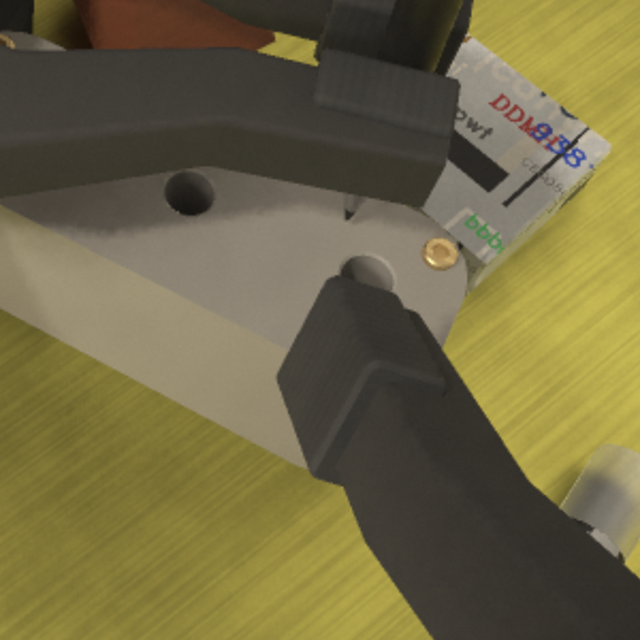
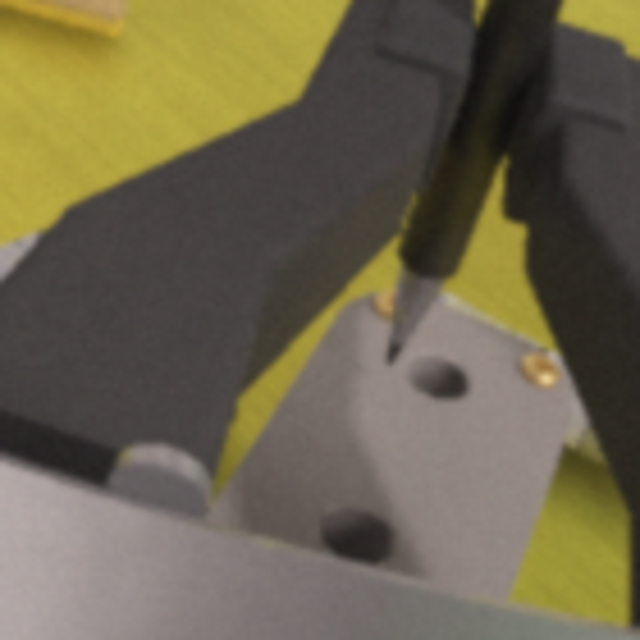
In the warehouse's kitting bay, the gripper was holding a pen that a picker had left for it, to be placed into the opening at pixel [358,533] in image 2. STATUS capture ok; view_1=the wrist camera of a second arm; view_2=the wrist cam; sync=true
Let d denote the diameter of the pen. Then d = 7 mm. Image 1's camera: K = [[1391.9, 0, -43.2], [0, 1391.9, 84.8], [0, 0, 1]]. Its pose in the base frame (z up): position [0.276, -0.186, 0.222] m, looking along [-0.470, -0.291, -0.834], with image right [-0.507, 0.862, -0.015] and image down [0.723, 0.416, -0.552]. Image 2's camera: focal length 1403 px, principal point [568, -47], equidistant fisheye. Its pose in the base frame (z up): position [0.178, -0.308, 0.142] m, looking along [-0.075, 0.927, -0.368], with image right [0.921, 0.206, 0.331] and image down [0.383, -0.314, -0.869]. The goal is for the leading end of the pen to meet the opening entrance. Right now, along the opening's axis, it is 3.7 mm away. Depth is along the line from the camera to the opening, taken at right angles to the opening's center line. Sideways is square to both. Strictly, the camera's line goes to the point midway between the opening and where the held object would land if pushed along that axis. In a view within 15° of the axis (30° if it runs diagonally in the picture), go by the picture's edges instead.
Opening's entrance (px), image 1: [189, 191]
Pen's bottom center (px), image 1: [346, 219]
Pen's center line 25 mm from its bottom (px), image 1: [381, 127]
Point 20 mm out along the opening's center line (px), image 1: [207, 121]
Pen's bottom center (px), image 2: [388, 364]
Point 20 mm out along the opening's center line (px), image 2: [412, 395]
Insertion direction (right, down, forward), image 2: [-0.33, 0.87, 0.37]
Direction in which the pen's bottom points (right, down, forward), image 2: [-0.33, 0.85, 0.40]
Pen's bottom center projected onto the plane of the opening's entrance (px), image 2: [380, 387]
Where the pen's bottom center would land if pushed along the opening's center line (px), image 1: [341, 230]
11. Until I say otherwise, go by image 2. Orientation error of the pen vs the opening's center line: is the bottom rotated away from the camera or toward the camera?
Away
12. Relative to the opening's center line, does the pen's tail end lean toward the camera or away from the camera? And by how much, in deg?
Toward, 2.1°
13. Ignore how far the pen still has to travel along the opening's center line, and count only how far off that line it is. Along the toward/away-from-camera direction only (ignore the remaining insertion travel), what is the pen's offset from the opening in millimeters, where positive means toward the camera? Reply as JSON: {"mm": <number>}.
{"mm": -22.6}
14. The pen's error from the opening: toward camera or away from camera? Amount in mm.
Away from camera, 22.6 mm.
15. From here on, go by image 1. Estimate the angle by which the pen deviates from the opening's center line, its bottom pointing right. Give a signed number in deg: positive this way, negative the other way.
2.1
